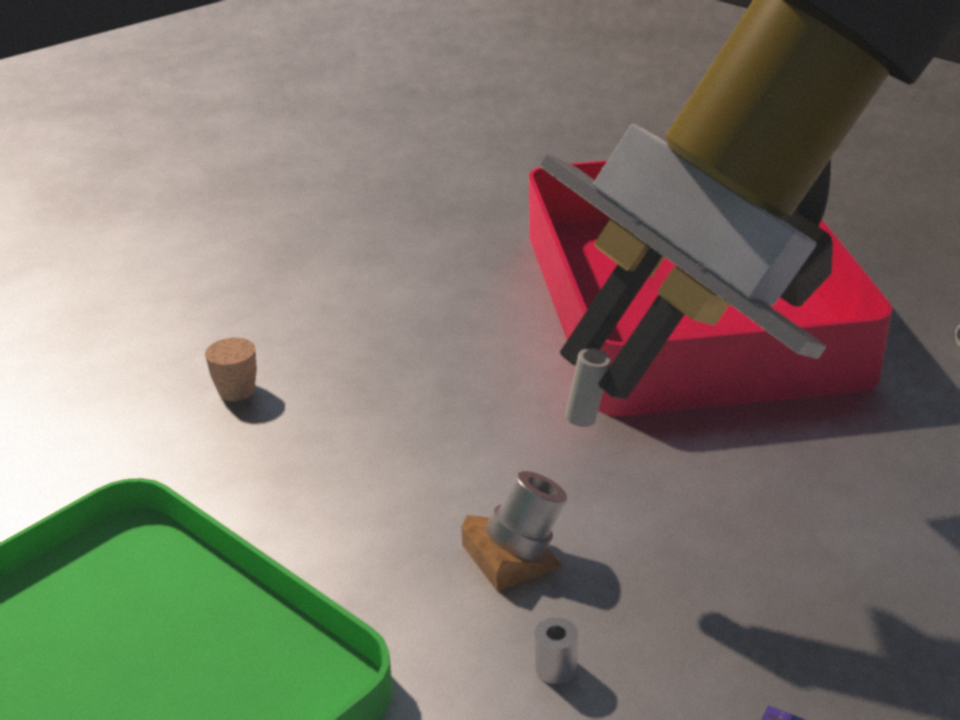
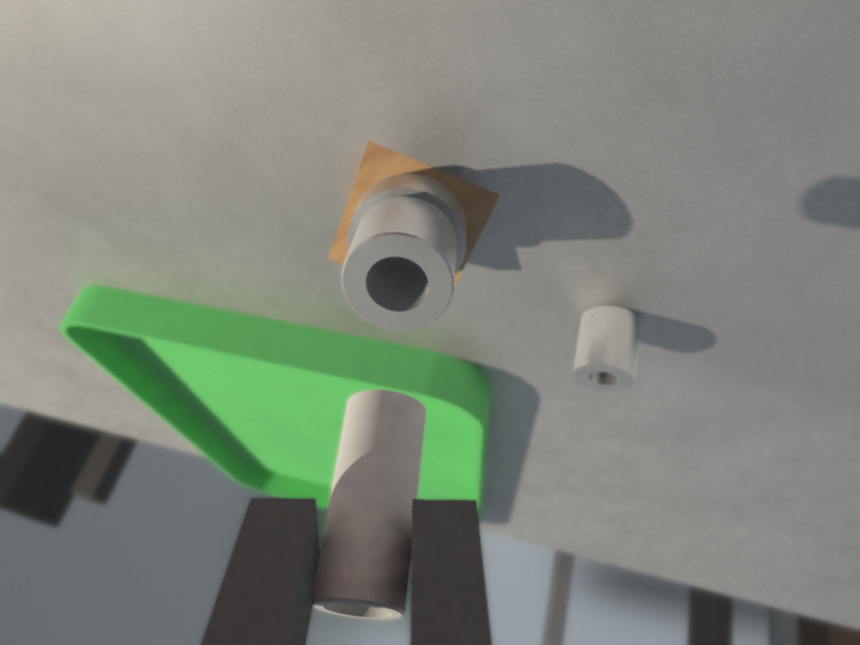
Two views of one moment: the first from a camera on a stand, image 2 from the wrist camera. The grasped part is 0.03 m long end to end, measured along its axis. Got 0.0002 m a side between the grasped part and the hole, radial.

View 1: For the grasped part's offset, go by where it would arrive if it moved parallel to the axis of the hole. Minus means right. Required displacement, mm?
1 mm

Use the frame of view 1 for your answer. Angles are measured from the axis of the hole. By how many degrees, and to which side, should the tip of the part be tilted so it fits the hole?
11° to the left

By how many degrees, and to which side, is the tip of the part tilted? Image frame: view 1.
11° to the right

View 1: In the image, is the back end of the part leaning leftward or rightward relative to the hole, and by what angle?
Leftward, 11°

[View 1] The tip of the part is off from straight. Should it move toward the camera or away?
toward

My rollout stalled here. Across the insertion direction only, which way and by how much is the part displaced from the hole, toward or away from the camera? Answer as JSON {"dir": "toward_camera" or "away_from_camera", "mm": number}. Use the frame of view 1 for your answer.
{"dir": "toward_camera", "mm": 3}
